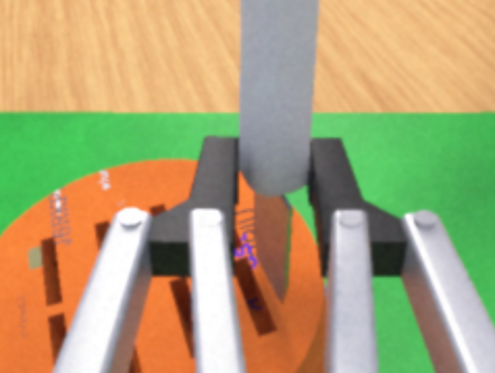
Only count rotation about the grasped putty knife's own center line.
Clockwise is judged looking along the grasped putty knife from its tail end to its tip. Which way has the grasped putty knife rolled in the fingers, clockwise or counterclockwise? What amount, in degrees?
counterclockwise, 19°

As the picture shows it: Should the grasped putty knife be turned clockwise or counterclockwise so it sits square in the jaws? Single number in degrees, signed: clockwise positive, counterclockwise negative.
19
